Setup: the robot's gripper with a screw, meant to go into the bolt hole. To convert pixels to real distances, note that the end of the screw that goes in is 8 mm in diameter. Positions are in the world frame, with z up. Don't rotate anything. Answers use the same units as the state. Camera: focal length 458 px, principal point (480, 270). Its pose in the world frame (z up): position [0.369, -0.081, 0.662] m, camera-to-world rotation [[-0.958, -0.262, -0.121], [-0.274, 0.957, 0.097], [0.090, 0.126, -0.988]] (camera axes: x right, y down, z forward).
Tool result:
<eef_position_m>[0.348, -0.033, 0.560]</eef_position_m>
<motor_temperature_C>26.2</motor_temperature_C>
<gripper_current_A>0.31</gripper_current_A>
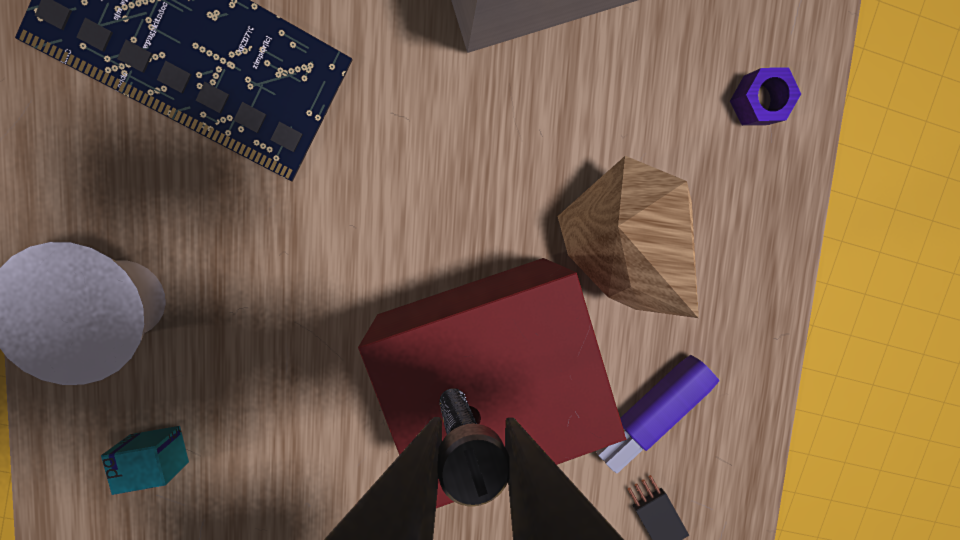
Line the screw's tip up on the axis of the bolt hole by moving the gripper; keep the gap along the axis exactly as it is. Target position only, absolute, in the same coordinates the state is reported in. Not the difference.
[0.341, -0.027, 0.560]
